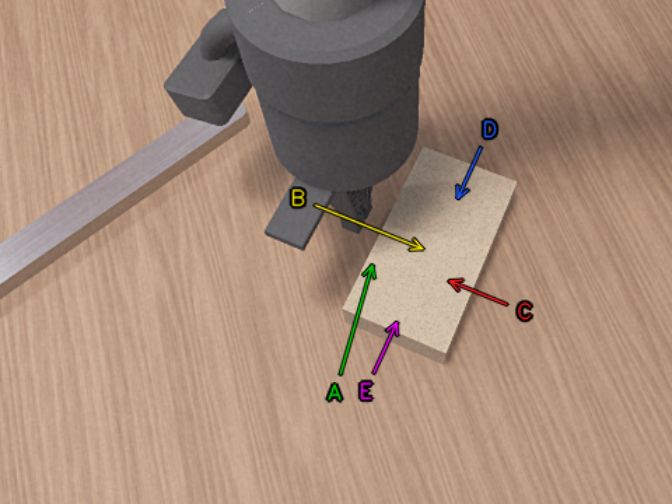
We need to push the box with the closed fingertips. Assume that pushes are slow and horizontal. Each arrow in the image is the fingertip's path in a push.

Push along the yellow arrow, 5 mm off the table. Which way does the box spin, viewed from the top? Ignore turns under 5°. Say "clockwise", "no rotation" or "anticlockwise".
no rotation
